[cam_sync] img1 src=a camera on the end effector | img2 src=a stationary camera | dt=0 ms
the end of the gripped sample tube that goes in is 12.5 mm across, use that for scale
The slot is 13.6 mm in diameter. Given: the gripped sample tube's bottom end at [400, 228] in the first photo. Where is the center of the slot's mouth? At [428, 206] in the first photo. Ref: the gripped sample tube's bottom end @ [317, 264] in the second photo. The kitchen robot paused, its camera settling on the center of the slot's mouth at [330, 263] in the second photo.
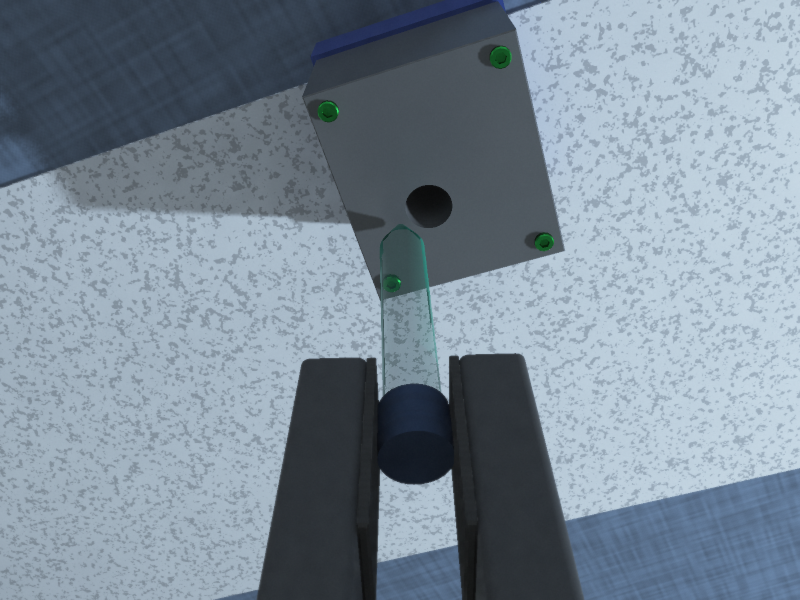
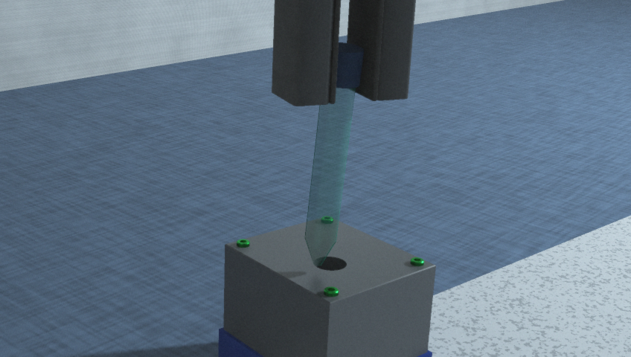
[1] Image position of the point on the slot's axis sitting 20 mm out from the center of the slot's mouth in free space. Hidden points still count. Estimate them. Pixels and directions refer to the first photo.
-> [431, 237]
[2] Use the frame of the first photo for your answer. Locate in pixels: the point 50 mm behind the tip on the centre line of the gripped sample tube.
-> [408, 336]
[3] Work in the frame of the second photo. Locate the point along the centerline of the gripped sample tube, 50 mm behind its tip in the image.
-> [331, 146]
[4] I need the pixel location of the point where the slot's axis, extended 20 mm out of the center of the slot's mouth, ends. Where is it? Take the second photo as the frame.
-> [332, 217]
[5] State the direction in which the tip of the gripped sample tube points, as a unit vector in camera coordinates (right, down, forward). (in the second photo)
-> [-0.11, 0.92, 0.37]
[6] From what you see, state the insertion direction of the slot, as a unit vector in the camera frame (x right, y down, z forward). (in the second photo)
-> [-0.05, 0.94, 0.32]
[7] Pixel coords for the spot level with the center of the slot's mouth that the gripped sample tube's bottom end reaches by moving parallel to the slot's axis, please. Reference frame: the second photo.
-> [317, 271]
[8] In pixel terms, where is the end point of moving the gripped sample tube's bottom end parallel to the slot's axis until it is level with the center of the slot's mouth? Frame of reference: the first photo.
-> [400, 223]
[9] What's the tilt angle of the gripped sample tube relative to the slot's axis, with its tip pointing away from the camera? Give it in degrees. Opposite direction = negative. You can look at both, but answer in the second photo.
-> 3
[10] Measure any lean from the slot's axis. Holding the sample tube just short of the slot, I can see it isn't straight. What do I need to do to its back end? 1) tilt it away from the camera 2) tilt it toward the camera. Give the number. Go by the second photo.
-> 1
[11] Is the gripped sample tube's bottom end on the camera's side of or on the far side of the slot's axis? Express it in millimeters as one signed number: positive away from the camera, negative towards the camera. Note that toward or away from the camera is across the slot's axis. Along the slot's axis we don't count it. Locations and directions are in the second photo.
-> -8.3
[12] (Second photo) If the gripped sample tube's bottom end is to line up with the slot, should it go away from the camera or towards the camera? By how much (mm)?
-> Away, 8.3 mm
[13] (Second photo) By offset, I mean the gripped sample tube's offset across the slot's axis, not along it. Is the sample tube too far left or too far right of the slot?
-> left
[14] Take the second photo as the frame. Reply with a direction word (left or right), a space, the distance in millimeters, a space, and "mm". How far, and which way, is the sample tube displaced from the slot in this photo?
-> left 5.0 mm
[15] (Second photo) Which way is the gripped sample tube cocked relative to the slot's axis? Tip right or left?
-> Left
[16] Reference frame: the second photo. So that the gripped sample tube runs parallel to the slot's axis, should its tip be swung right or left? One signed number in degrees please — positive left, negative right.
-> -3
